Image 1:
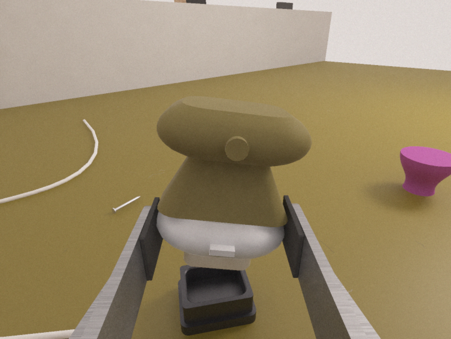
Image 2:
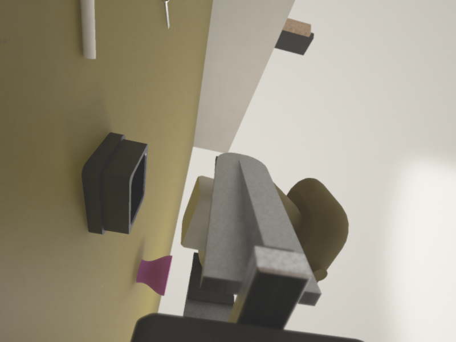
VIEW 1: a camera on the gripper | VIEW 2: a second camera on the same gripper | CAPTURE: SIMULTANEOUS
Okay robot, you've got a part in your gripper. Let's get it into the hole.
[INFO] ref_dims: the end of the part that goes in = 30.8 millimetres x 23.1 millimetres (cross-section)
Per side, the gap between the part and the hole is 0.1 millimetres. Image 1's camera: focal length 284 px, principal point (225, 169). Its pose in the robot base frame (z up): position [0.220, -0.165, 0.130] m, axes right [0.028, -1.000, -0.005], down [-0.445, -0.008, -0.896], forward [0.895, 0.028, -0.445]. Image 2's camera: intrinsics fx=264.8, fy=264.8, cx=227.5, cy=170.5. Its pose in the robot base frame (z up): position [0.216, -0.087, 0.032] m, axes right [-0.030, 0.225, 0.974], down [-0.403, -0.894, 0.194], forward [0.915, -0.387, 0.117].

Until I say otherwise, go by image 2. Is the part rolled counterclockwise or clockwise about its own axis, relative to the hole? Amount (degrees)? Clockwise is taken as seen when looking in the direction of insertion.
10° clockwise

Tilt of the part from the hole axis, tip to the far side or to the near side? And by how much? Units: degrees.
9° to the near side

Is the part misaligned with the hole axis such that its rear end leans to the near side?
No

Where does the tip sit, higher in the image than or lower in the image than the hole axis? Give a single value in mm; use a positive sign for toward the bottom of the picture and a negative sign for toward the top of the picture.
5.5

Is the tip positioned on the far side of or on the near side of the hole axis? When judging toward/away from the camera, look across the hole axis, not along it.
Near side

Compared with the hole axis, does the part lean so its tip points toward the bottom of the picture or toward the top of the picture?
Up
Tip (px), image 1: (216, 253)
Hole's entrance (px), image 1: (214, 280)
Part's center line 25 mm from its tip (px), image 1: (222, 207)
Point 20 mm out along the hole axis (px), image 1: (213, 252)
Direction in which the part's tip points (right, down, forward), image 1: [-0.12, 0.93, 0.35]
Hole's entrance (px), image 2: (138, 188)
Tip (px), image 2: (189, 209)
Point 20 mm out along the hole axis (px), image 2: (179, 196)
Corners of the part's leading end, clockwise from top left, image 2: (198, 173), (199, 198), (180, 248), (182, 219)
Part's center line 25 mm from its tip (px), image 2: (237, 221)
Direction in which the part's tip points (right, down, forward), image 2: [-0.93, -0.26, -0.26]
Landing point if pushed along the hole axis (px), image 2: (133, 199)
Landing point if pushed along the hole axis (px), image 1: (217, 291)

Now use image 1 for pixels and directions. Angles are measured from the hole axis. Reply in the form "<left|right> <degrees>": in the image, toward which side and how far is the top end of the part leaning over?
right 8
